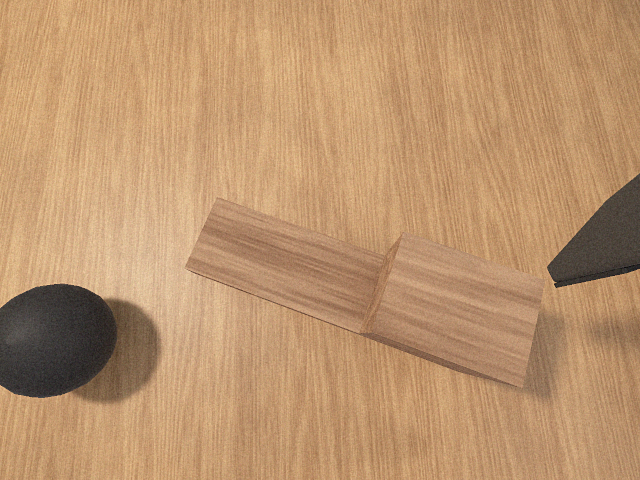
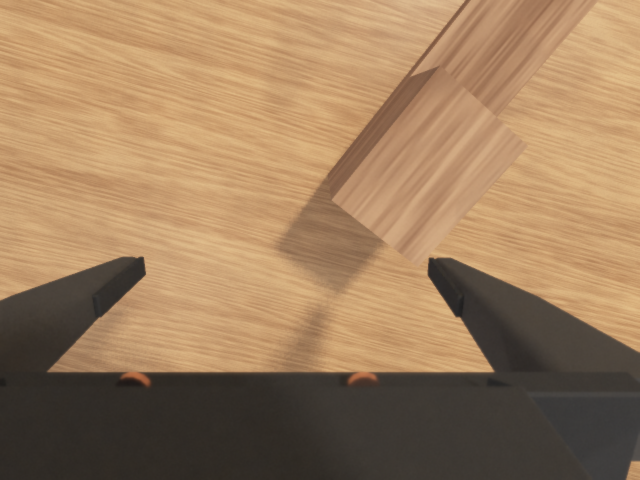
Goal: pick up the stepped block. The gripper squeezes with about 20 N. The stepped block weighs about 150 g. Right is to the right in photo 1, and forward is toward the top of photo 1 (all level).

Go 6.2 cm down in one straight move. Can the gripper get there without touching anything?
No.
